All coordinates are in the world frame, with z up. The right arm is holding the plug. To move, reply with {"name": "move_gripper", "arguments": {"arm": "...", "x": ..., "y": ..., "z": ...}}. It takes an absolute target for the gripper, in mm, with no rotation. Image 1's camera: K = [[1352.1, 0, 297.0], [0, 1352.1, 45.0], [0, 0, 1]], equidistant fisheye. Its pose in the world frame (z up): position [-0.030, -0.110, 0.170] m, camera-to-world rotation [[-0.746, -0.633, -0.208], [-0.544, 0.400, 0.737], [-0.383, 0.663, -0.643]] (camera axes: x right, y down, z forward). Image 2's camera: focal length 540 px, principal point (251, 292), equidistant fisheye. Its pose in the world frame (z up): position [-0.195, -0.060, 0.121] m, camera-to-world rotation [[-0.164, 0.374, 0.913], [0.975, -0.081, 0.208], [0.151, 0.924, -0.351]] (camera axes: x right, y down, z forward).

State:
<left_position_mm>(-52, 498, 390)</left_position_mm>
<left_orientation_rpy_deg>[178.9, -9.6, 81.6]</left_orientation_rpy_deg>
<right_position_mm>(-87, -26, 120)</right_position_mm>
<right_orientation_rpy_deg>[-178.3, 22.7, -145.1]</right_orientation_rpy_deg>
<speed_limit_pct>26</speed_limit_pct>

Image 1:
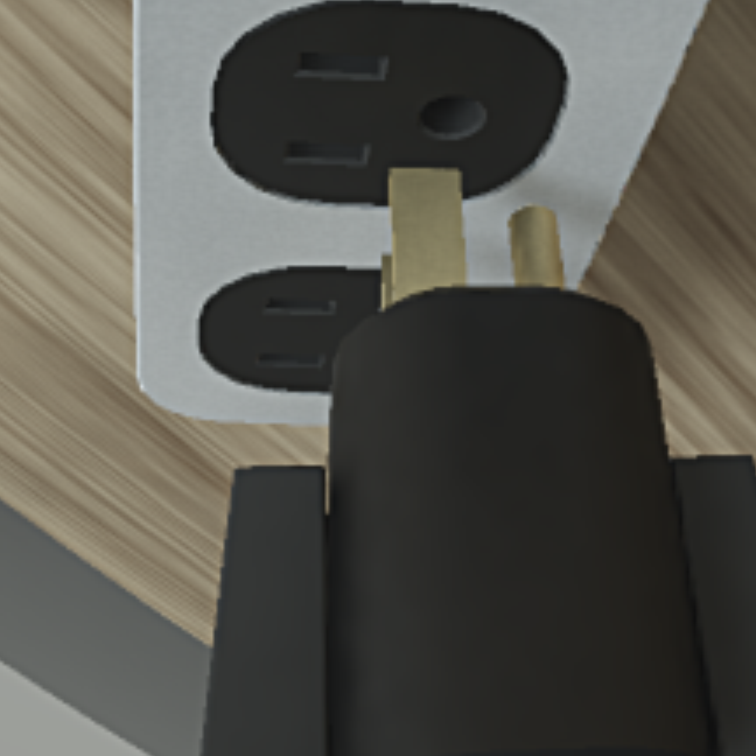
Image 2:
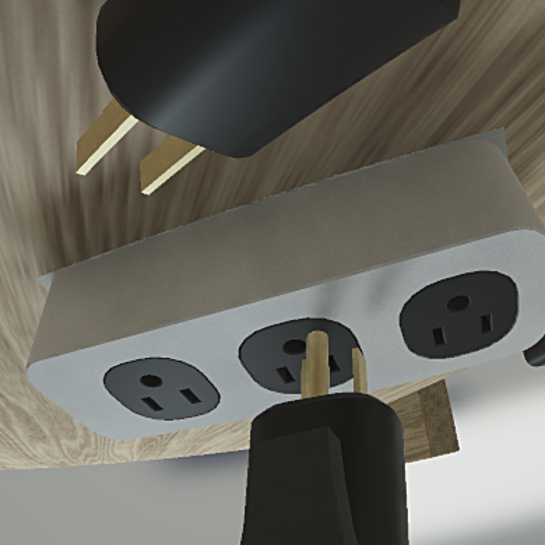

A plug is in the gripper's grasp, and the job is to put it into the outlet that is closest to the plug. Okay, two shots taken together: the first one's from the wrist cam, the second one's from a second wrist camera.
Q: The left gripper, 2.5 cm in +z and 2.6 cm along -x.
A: {"name": "move_gripper", "arguments": {"arm": "left", "x": -78, "y": 498, "z": 415}}
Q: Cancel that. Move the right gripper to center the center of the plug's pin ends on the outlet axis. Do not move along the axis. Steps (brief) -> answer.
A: Now at (-87, -26, 120)
Move by (12, -3, 3)
x: -87 + 12 = -75
y: -26 - 3 = -29
z: 120 + 3 = 123
Answer: {"name": "move_gripper", "arguments": {"arm": "right", "x": -75, "y": -29, "z": 123}}
